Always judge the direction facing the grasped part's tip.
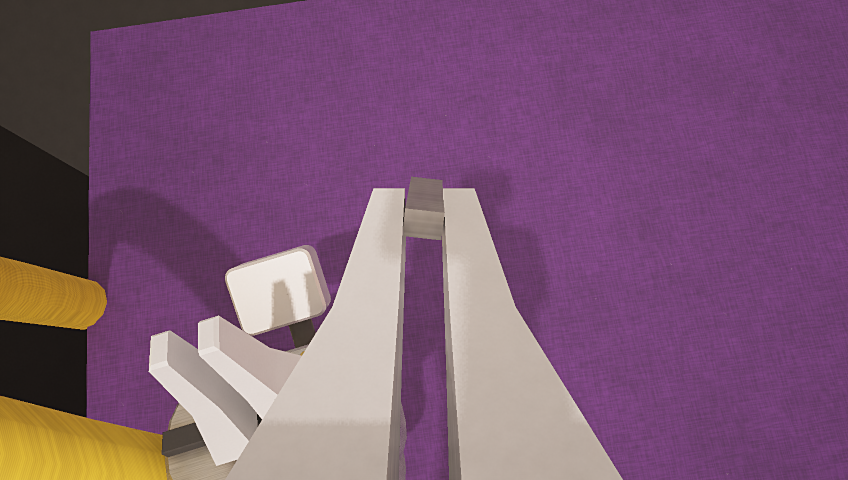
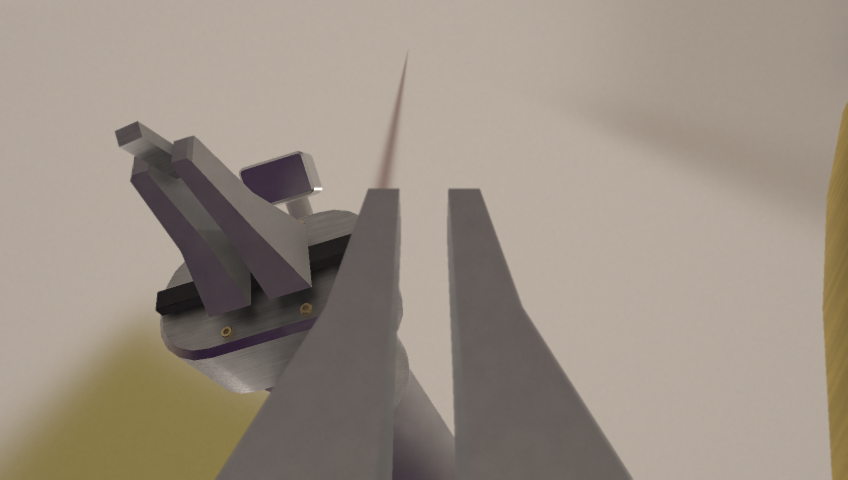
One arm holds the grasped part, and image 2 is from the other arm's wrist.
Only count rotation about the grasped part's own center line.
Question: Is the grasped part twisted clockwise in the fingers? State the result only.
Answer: no
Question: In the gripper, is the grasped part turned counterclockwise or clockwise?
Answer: counterclockwise
